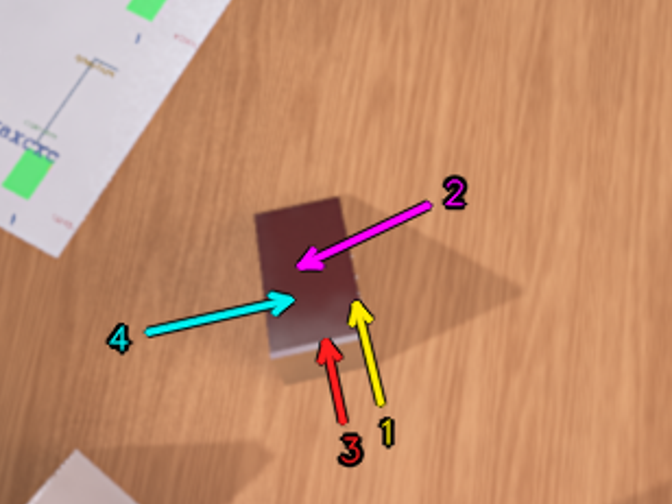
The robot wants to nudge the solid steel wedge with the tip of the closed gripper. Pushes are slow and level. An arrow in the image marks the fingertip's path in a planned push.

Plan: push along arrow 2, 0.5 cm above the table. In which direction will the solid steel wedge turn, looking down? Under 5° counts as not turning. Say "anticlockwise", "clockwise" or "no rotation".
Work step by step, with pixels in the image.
The push goes from [427, 205] to [301, 265].
In the image, it goes mostly left.
The center of mass is at [314, 303]. Projected to the push's height, it's at [316, 310].
The push's line passes above the center of mass.
Pushing left, above the center of mass, turns it counterclockwise.
Answer: anticlockwise
